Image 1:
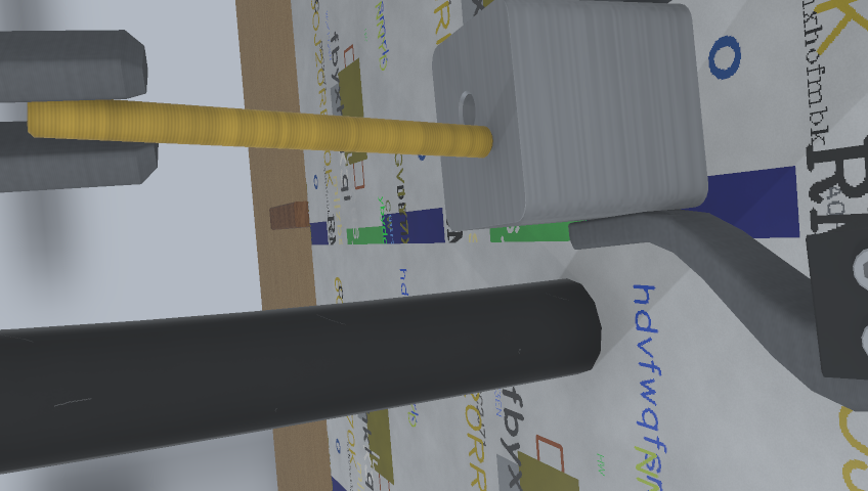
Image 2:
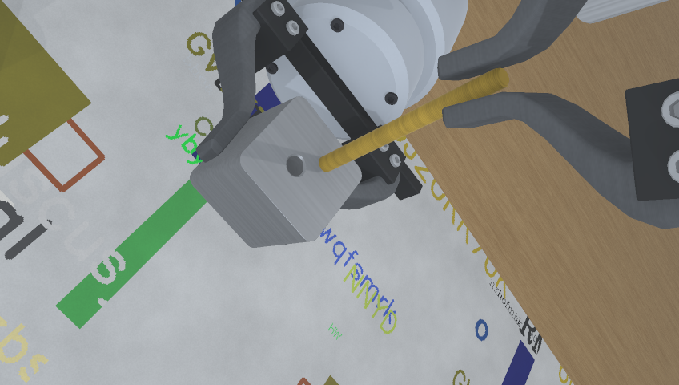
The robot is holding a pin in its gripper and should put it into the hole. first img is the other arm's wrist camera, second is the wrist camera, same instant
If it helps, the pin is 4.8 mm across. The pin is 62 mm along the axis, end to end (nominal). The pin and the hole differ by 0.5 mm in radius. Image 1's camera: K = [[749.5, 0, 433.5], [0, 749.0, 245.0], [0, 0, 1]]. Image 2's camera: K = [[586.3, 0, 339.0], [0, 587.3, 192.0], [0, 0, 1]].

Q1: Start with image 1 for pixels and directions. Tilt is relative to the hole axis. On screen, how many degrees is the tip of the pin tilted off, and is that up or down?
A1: 4.9°, down

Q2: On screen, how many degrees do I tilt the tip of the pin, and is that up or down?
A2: 4.9°, up

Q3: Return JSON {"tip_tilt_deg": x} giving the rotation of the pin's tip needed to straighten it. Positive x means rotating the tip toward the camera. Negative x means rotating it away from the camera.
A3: {"tip_tilt_deg": 8.5}

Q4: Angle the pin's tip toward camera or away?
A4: toward

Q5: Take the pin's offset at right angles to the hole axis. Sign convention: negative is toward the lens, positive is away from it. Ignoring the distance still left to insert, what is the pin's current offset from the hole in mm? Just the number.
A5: -8.1

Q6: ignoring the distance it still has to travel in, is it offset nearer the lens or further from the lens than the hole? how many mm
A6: nearer the lens, 8.1 mm

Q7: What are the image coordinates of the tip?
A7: [486, 142]

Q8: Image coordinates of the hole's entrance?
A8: [466, 111]

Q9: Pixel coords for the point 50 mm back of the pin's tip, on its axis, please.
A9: [138, 121]

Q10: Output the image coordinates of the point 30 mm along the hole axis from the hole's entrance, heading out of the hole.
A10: [281, 116]

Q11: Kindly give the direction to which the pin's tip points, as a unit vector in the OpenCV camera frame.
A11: [0.87, -0.02, 0.50]

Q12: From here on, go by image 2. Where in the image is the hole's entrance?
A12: [296, 165]

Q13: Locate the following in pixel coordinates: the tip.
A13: [323, 164]

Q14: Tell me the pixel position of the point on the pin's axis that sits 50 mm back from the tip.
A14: [461, 97]

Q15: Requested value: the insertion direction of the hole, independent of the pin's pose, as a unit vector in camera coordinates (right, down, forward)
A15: [-0.61, 0.13, 0.78]

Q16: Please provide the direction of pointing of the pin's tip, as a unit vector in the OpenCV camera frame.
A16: [-0.65, 0.28, 0.71]

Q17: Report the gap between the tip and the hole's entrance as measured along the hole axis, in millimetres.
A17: 0.5 mm

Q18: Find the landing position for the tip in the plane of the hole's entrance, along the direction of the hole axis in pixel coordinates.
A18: [323, 165]

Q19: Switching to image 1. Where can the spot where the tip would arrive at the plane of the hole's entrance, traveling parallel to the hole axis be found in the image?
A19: [489, 142]

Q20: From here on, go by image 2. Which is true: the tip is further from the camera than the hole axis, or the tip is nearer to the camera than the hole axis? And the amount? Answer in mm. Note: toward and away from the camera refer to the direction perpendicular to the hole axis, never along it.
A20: further, 9.2 mm

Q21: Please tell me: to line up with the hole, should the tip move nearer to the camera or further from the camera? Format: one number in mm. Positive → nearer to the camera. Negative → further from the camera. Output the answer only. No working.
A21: +9.2
